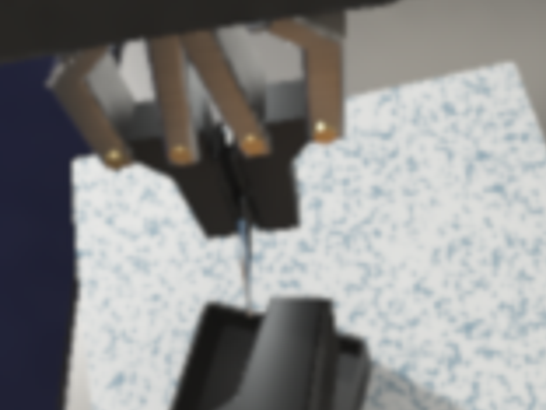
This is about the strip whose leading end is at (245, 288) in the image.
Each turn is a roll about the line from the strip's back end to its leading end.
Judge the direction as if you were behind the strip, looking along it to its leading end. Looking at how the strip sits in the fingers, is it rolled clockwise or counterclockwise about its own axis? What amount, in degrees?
counterclockwise, 9 degrees
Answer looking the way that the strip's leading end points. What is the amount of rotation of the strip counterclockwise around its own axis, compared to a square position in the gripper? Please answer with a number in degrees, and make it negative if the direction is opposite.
9
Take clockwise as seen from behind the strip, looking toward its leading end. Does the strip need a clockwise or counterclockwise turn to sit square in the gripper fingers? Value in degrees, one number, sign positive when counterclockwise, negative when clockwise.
-9
